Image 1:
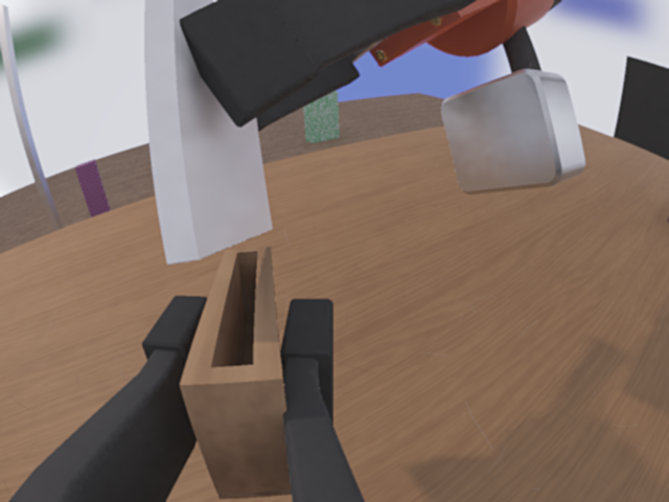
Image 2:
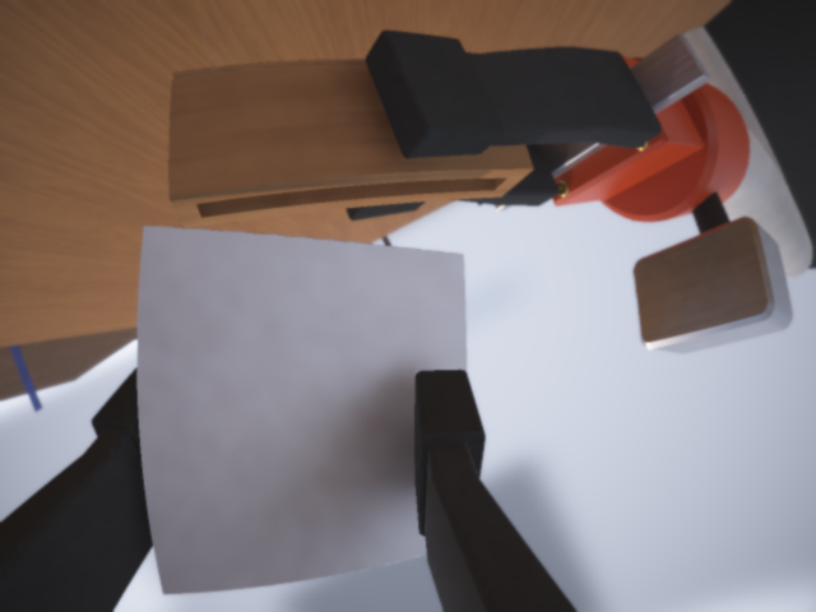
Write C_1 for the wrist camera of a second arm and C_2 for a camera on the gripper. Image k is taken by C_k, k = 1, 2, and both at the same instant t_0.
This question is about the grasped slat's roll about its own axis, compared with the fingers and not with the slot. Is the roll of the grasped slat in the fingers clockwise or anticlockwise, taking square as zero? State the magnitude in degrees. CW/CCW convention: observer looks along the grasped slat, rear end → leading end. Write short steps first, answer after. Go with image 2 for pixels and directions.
Across its leading end, its midline runs from [145, 229] to [455, 256]
Square in the fingers, that would run from [166, 248] to [483, 240]
So it's rolled about 27° clockwise
Final answer: 27 degrees clockwise

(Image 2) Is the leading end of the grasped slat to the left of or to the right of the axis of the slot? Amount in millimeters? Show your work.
Leading end at [315, 242], slot at [362, 192]
Gap along the axis ≈ 8.9 mm
Pushed straight in, it lands at [309, 199]
Its miss has a component of 53.3 px to the left
Scale that way ≈ 5.11 px/mm
Offset = 53.3 / 5.11 = 10.4 mm
Final answer: 10.4 mm left

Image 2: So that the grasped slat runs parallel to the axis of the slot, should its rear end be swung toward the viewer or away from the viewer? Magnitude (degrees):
3 degrees toward

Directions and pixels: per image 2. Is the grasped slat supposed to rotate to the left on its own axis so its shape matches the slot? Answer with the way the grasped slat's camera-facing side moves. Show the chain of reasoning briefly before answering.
Across its leading end, its midline runs from [145, 229] to [455, 256]
Matched to the slot, that would run from [151, 238] to [470, 250]
So it's rolled about 11° to the right
Final answer: Yes

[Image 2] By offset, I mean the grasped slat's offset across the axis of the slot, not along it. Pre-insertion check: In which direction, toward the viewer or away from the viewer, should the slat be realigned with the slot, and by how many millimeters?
Away from the viewer, 1.1 mm

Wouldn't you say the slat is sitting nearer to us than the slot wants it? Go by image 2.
Yes
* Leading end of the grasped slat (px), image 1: [236, 241]
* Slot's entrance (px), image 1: [241, 289]
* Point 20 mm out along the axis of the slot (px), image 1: [233, 203]
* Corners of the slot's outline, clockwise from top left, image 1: [237, 252], [257, 250], [253, 364], [210, 367]
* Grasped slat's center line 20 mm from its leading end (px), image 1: [224, 163]
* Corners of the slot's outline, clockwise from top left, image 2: [196, 204], [508, 177], [494, 190], [201, 218]
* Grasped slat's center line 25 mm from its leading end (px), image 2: [315, 376]
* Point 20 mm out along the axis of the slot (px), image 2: [381, 289]
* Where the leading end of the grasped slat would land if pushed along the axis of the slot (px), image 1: [239, 274]

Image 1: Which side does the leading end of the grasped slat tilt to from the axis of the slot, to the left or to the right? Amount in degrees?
4 degrees right
